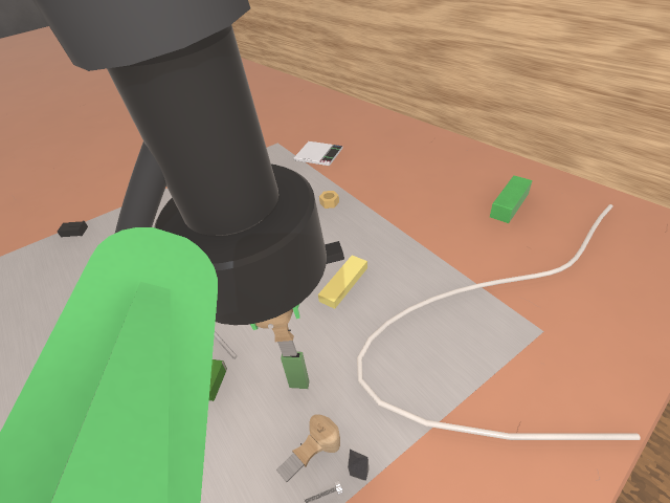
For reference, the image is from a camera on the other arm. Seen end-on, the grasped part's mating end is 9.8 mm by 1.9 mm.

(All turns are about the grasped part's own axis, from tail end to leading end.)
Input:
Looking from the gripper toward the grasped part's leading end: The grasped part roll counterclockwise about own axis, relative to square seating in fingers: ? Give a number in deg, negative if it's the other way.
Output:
-18
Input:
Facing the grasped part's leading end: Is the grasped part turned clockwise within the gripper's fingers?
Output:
No
